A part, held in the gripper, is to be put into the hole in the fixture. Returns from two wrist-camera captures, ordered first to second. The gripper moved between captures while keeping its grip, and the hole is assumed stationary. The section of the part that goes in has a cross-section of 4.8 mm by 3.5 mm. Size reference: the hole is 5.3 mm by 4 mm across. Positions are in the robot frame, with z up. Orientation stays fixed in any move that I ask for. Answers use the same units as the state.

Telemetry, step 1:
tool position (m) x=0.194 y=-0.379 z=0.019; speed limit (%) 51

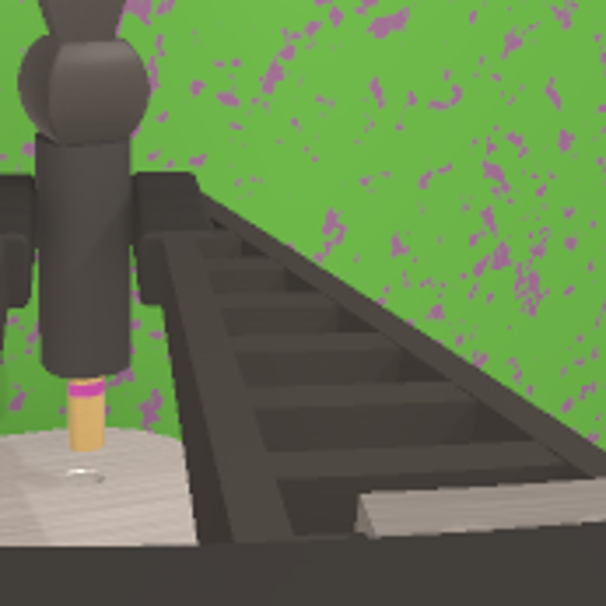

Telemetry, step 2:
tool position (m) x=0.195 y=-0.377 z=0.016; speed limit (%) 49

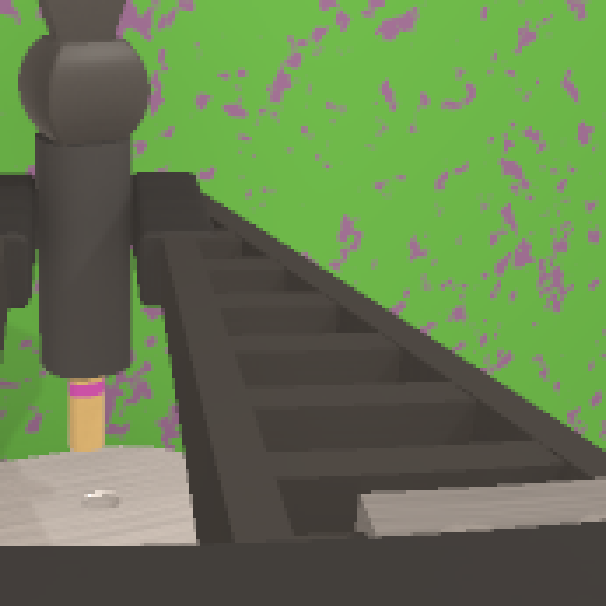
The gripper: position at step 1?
x=0.194 y=-0.379 z=0.019
